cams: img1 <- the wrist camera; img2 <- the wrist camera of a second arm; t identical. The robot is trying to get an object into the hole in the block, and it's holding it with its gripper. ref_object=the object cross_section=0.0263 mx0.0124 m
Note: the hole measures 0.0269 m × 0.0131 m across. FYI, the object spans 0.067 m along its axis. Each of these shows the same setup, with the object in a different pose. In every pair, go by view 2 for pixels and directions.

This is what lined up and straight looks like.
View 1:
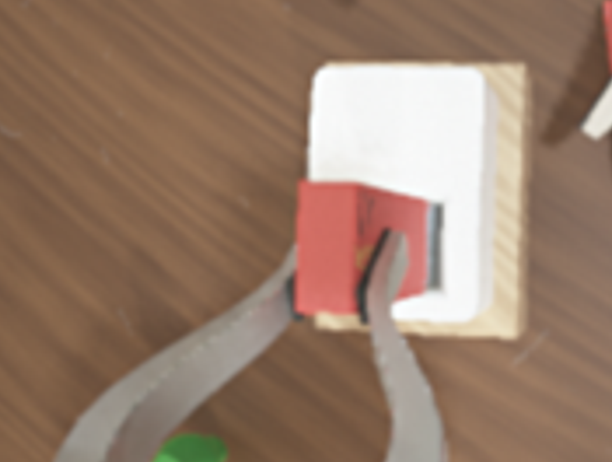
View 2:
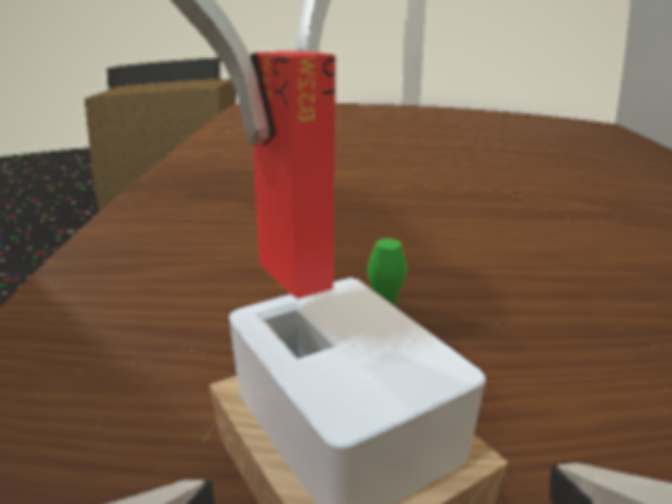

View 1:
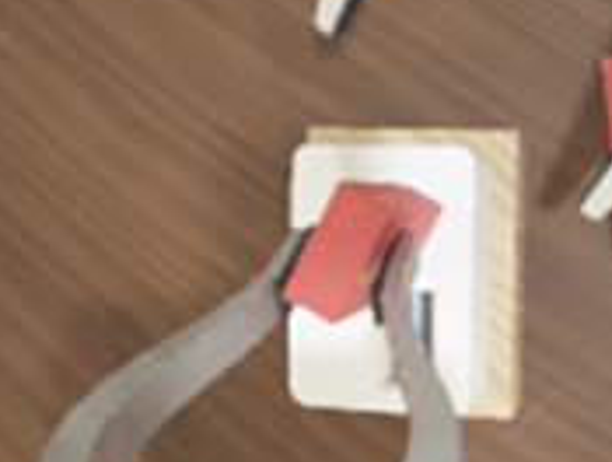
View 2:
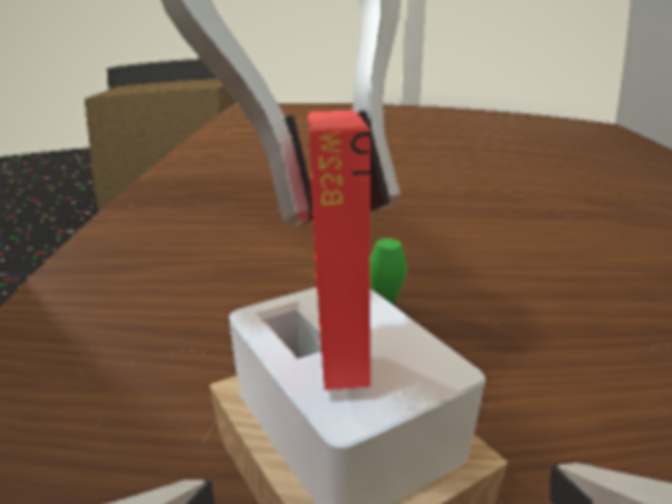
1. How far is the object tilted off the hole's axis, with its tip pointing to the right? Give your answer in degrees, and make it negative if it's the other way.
2
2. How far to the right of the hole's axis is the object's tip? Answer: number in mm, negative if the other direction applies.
13.7
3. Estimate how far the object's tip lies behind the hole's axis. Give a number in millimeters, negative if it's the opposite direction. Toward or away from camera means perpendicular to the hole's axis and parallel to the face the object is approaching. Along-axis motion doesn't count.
-24.1
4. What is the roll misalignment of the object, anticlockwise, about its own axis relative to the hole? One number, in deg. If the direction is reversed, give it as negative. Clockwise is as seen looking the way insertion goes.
-27
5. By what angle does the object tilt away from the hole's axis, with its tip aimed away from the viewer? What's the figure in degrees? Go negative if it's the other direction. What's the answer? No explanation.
-1
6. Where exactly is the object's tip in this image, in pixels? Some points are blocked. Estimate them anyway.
(343, 361)
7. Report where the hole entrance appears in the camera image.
(297, 327)
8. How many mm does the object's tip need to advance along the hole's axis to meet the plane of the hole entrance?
3.9 mm

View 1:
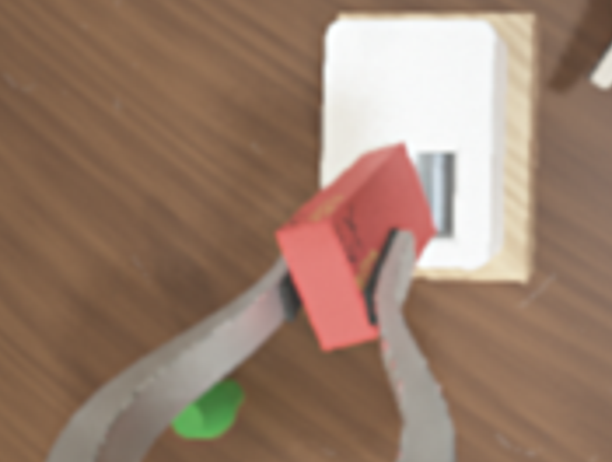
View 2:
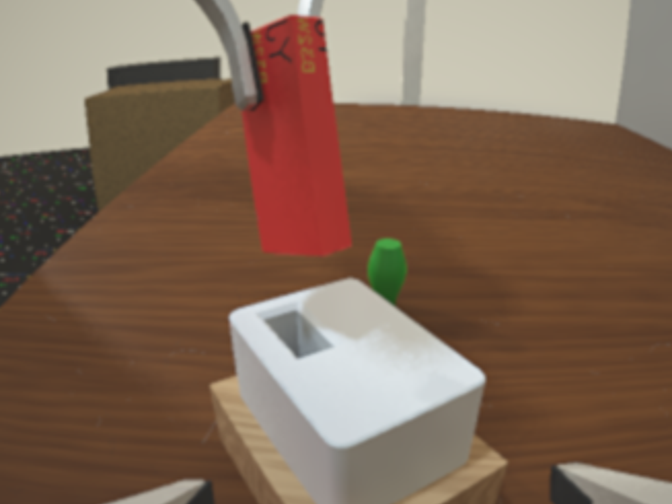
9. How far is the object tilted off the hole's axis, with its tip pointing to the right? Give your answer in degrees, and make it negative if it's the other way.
7
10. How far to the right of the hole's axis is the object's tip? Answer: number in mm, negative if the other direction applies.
3.6
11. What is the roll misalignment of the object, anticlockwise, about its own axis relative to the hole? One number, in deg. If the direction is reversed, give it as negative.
17
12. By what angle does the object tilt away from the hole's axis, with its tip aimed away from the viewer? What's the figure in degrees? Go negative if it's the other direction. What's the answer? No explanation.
-13
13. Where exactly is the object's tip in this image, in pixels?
(305, 250)
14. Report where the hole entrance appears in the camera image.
(297, 327)
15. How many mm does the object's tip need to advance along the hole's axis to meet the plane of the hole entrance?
27.6 mm
